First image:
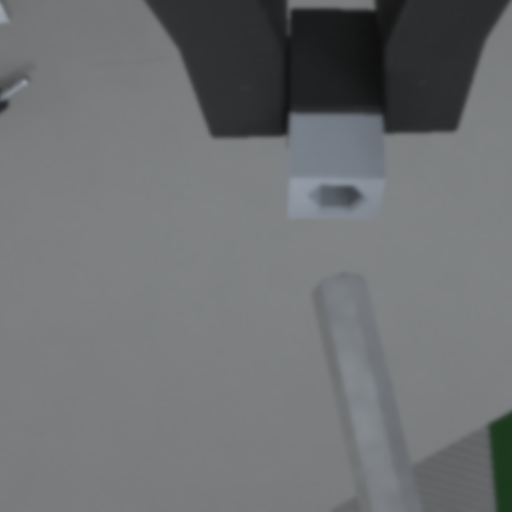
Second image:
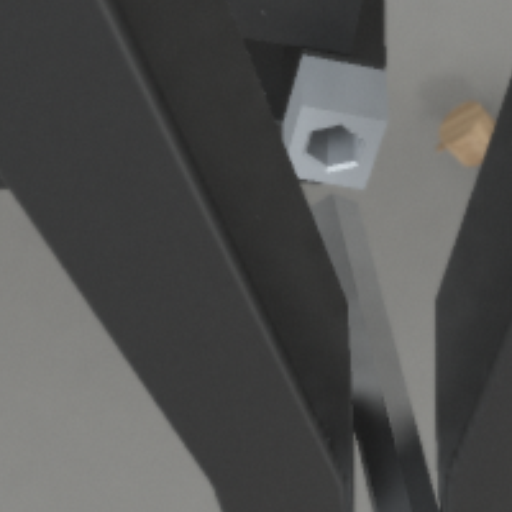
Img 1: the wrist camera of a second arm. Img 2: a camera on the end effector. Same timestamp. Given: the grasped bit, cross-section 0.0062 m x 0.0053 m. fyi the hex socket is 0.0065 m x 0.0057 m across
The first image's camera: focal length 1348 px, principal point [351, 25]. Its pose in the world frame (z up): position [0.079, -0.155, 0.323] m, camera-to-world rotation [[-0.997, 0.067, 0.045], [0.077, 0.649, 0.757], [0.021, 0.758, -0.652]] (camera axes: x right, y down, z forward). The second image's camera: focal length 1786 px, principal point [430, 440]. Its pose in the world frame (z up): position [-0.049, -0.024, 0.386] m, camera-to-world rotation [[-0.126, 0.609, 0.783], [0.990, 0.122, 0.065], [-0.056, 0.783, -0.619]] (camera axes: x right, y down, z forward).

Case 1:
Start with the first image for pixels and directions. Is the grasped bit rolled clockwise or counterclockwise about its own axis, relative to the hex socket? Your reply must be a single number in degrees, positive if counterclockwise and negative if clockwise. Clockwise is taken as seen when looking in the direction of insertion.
14
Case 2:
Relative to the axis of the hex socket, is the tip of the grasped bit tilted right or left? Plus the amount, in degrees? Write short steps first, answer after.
Tip at [337, 281]
20 mm back along its center line: [380, 464]
If it were straight, that would be at [341, 464]
The difference has a component of 39.5 px right
At about 9.79 px/mm, that's 39.5 / 9.79 = 4.0 mm
Its tail end leans asin(4.0 / 20) = 12° that way, so its tip points left
Answer: left, 12°
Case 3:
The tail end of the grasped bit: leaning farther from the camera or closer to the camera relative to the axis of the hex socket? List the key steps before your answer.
If it were straight, the grasped bit would be seen about 65° from end-on
It's seen about 72° from end-on
Its tail end leans 72 - 65 = 7° farther from the camera, so its tip points closer to the camera
Answer: farther
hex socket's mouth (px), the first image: [335, 198]
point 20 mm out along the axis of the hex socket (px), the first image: [339, 366]
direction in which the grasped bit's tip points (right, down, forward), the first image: [-0.23, -0.85, 0.48]
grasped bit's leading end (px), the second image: [333, 214]
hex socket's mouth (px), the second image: [333, 148]
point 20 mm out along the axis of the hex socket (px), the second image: [333, 280]
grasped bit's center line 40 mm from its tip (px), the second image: [393, 462]
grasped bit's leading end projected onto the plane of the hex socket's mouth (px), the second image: [333, 148]
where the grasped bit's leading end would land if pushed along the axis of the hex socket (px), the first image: [335, 198]
